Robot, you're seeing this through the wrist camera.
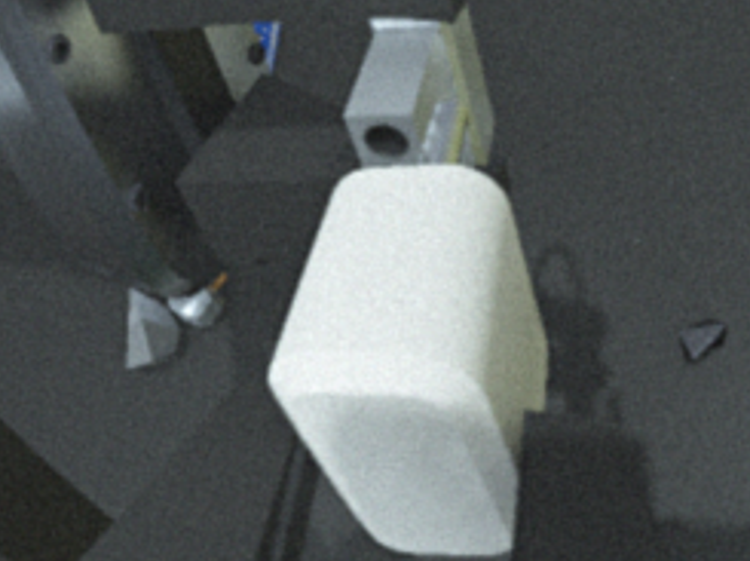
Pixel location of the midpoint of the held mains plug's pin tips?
(468, 171)

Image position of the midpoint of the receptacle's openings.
(404, 191)

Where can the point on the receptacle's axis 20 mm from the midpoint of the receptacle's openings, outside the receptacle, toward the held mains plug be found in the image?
(374, 309)

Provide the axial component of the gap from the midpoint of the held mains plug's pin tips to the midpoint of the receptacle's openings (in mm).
1.4

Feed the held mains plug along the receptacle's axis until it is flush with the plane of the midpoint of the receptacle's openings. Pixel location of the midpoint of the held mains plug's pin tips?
(469, 163)

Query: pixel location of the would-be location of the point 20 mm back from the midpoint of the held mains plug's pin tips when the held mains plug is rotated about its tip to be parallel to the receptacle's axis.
(444, 295)

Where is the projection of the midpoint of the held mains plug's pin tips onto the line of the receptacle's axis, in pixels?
(402, 198)

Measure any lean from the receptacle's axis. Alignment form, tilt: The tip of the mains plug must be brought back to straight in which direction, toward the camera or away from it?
The tip must be brought back 7° toward the camera.

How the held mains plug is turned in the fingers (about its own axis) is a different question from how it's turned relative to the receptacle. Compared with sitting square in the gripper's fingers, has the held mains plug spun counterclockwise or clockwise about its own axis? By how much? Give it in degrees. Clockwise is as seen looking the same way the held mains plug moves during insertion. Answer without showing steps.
8 deg counterclockwise

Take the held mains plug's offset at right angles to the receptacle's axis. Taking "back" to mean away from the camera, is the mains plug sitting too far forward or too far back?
too far forward

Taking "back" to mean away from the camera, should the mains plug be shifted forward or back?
back

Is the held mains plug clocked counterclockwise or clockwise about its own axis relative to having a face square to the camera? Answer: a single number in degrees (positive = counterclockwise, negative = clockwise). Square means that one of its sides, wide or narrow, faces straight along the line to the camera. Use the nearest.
21

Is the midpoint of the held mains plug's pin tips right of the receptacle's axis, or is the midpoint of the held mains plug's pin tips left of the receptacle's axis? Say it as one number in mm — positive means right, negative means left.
7.7

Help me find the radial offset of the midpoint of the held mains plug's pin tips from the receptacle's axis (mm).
11.5
